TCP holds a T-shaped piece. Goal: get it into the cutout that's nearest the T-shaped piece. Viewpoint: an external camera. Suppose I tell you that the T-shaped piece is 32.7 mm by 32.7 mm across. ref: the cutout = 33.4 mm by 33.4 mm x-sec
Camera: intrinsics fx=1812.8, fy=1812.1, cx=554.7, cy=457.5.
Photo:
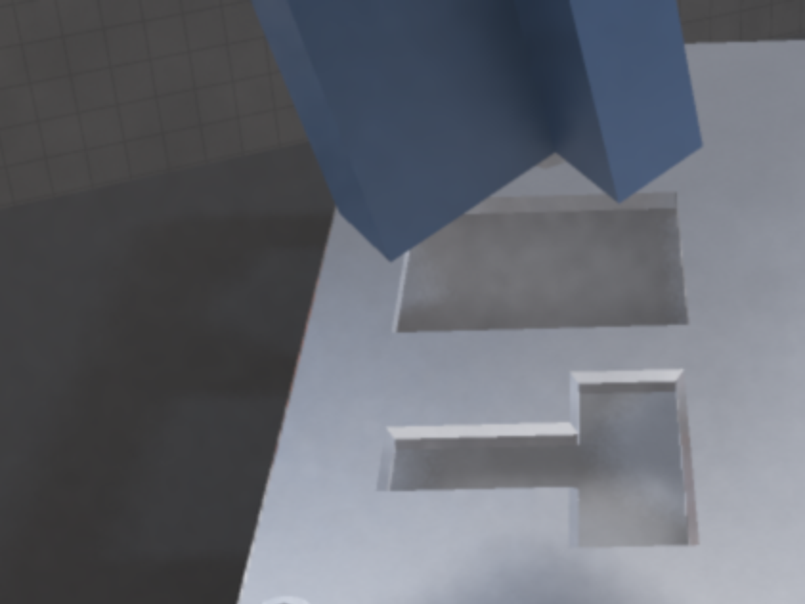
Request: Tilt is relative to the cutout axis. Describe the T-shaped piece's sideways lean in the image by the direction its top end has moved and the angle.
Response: Left, 10°
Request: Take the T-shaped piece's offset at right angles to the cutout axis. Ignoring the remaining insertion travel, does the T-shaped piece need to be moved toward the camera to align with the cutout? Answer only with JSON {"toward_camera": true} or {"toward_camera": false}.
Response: {"toward_camera": true}
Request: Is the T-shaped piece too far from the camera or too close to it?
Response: Too far from the camera, by 8.2 mm.
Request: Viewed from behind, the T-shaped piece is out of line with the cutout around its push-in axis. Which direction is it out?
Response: Counterclockwise
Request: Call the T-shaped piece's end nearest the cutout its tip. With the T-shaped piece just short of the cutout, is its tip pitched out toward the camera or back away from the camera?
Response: Back away from the camera
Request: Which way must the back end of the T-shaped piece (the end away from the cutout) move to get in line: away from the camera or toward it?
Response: Away from the camera
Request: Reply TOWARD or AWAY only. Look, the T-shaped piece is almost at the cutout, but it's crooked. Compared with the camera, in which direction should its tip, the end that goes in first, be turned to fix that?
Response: TOWARD
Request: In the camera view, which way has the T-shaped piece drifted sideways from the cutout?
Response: To the left
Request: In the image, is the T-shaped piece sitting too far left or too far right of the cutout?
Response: Left
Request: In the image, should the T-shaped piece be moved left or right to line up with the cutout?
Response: Right
